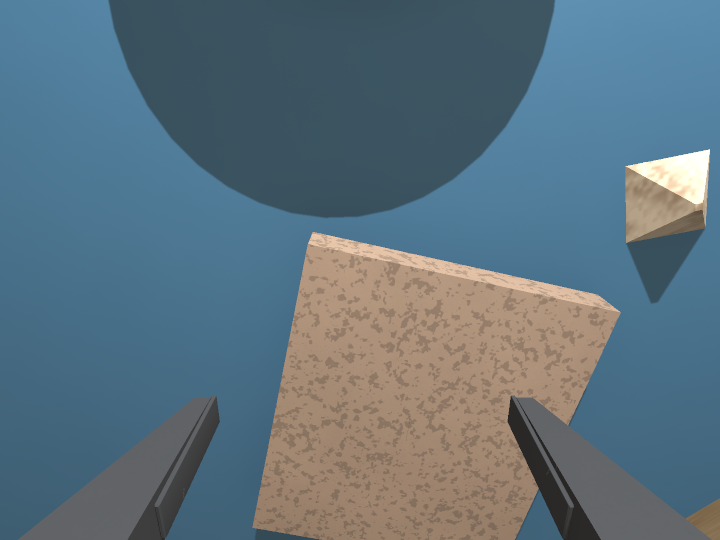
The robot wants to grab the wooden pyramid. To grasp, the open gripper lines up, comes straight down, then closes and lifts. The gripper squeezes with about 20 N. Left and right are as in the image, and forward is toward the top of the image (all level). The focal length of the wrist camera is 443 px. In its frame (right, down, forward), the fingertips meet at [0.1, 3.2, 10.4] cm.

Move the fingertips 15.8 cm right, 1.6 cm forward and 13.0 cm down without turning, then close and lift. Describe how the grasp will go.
It slips out of the fingers as they lift.

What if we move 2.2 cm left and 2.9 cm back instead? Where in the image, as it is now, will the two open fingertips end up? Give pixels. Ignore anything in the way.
[145, 502] and [410, 502]

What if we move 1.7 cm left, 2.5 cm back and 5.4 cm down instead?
[225, 373] and [409, 373]

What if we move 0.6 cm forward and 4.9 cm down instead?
[261, 301] and [465, 300]

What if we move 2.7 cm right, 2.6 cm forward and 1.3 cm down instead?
[335, 284] and [616, 283]

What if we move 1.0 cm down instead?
[230, 383] and [496, 383]
